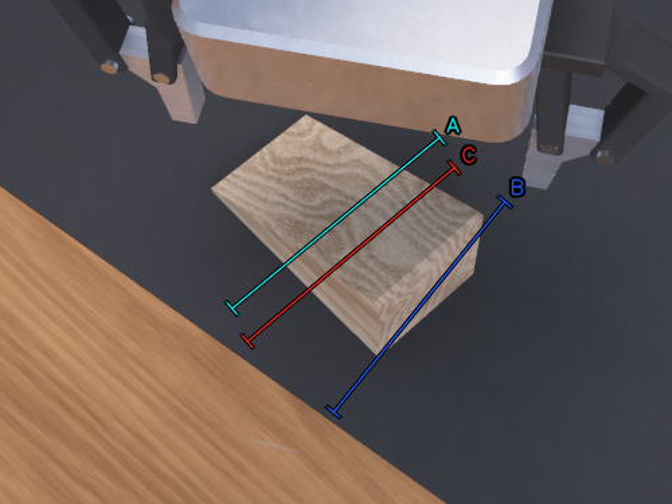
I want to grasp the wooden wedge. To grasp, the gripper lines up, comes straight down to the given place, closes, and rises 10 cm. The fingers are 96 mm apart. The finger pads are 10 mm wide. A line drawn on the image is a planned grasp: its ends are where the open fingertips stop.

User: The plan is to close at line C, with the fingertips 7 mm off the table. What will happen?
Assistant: It's held firmly, and lifts cleanly.
